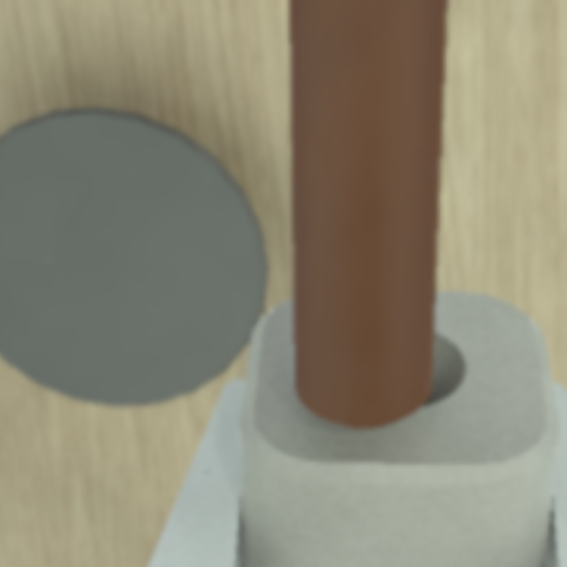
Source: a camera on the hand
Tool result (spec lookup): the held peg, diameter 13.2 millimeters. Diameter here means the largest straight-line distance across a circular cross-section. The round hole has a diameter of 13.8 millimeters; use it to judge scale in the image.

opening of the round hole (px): (397, 365)
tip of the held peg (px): (363, 395)
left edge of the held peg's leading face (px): (311, 394)
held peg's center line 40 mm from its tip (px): (368, 13)
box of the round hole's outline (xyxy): [329, 324, 465, 409]
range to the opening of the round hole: 14.8 cm
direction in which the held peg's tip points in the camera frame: [-0.04, 0.88, 0.47]
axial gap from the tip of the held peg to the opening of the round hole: 2.2 mm
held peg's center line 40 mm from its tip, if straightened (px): (374, 13)
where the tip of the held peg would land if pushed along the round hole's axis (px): (362, 412)
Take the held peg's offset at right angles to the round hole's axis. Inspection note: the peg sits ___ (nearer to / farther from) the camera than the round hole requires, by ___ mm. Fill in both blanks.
Nearer to, 7.5 mm
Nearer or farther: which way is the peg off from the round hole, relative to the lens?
Nearer
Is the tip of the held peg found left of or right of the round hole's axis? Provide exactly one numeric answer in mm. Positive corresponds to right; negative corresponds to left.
-3.3
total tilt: 0.7°
